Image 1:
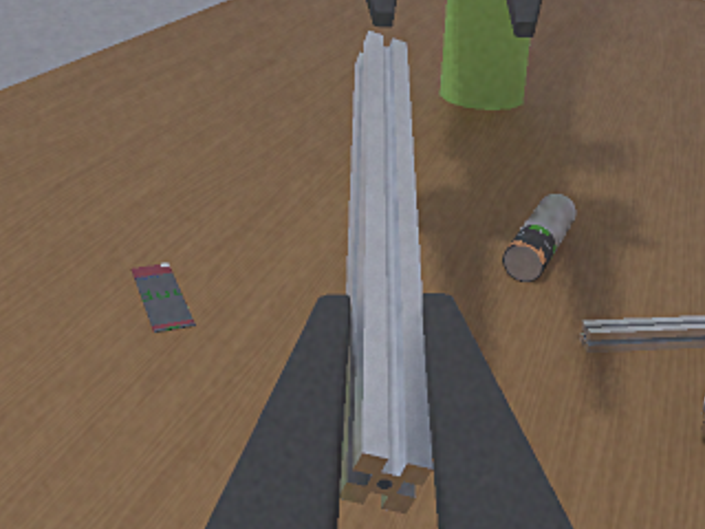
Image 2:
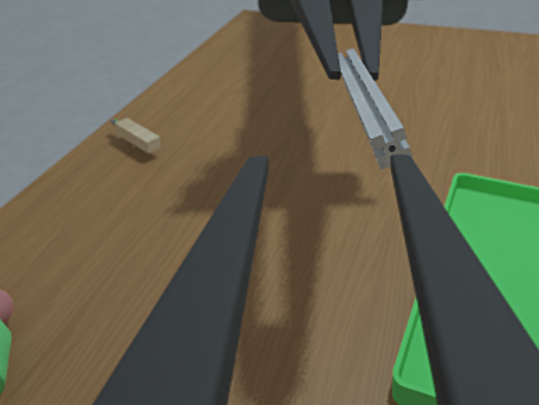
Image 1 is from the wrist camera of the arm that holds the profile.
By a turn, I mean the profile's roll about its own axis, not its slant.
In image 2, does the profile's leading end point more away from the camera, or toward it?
Toward

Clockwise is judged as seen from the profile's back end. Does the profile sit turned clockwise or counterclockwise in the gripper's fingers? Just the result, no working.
Clockwise

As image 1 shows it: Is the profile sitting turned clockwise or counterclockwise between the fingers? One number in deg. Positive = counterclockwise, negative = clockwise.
-21

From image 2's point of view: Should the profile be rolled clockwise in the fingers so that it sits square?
Yes

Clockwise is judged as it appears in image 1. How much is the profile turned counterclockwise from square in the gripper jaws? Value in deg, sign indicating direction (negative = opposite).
-21

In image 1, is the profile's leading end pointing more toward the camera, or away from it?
Away
